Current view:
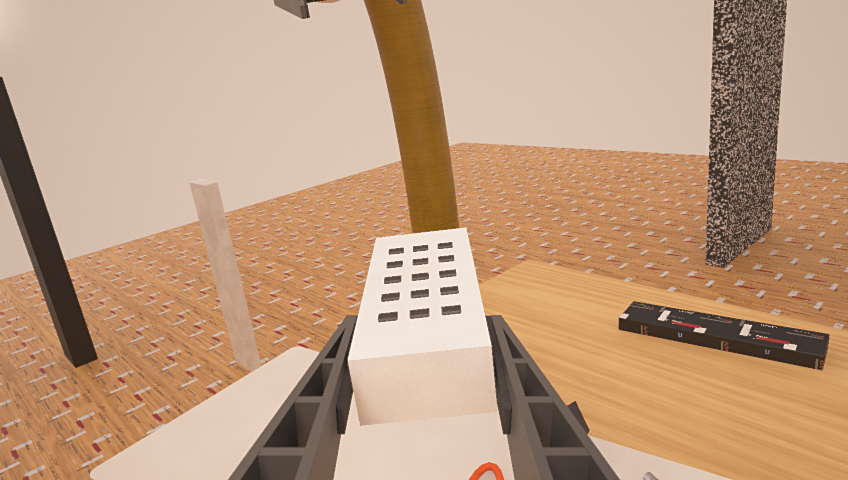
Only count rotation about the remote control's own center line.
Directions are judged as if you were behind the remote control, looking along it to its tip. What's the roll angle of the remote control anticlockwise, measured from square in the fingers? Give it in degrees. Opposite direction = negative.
+7
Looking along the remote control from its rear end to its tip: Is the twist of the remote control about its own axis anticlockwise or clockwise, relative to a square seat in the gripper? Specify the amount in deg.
Anticlockwise, 7 degrees
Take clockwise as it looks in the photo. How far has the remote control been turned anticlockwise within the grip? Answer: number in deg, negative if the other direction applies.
+7
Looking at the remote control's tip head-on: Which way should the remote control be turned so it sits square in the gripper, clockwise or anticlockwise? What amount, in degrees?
Anticlockwise, 7 degrees
